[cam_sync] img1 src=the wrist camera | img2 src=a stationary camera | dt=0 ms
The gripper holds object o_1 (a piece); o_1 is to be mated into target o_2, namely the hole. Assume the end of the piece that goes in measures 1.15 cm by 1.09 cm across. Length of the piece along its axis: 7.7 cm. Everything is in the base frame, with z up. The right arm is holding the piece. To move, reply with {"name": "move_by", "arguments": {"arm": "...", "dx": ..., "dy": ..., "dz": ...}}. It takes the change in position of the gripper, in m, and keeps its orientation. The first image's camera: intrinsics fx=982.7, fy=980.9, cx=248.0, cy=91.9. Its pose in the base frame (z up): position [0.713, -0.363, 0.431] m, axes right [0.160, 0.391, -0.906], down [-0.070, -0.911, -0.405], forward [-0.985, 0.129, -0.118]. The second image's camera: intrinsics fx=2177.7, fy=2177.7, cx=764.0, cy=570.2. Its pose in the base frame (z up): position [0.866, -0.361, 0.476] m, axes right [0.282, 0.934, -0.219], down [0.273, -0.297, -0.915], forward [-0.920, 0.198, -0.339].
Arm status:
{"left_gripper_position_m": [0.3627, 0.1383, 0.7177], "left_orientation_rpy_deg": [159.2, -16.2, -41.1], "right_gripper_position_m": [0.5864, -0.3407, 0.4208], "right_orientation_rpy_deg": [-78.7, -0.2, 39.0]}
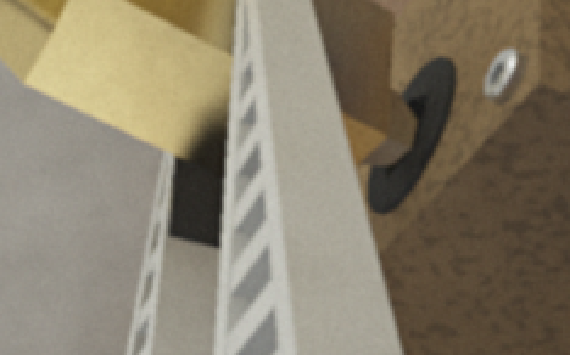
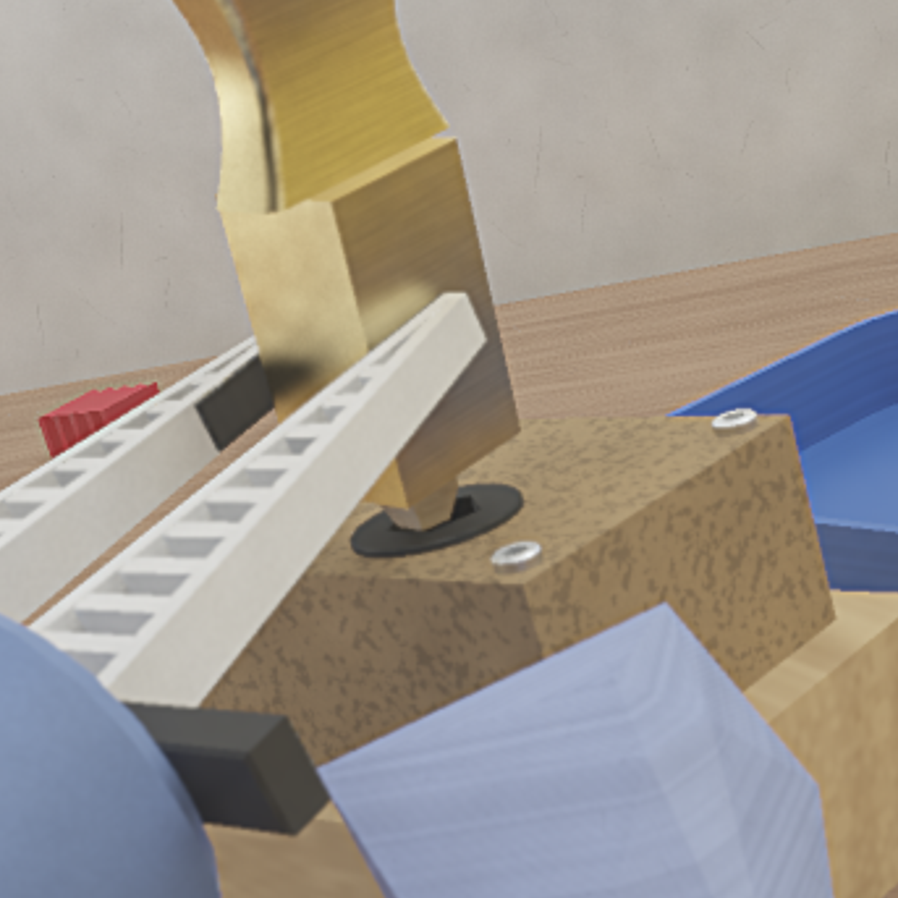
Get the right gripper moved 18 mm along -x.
{"name": "move_by", "arguments": {"arm": "right", "dx": -0.0180, "dy": 0.0000, "dz": 0.0000}}
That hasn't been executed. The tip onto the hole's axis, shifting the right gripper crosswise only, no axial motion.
{"name": "move_by", "arguments": {"arm": "right", "dx": -0.0040, "dy": 0.0018, "dz": 0.0000}}
